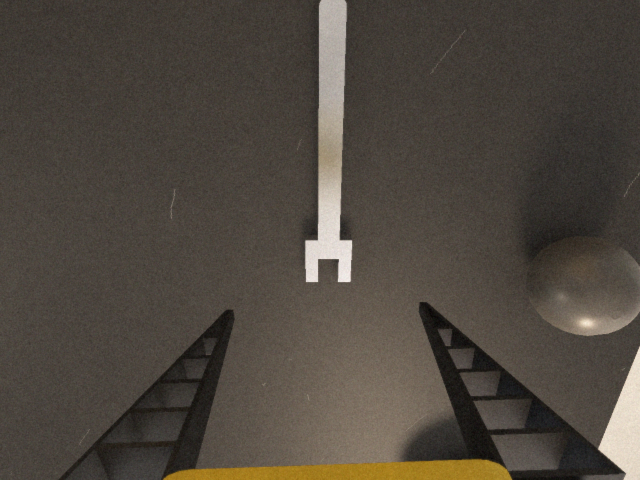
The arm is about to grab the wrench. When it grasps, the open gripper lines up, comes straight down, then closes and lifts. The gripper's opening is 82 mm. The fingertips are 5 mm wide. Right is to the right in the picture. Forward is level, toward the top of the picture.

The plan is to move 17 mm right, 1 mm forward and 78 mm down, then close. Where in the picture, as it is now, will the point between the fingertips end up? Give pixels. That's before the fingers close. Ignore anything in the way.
(349, 233)

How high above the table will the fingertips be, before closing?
14 mm

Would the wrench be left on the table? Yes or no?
Yes

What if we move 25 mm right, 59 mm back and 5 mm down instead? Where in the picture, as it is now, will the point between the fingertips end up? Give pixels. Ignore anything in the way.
(373, 397)

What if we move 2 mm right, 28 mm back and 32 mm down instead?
(327, 317)

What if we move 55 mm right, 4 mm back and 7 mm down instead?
(444, 308)

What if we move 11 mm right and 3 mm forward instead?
(352, 305)
